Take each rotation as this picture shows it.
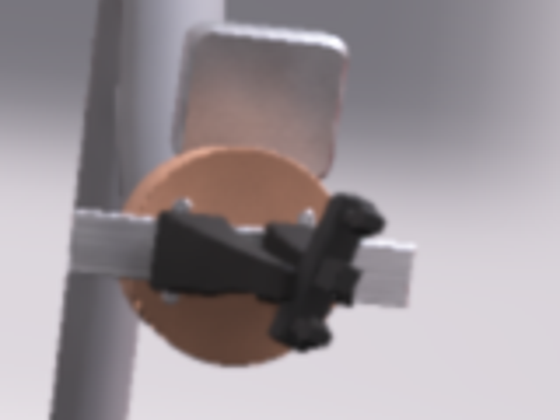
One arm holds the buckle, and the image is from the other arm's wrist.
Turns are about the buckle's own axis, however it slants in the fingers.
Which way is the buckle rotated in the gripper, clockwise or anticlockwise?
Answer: clockwise

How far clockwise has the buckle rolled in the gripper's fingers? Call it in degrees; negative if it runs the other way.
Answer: +18

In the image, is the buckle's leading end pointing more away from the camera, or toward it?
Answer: toward
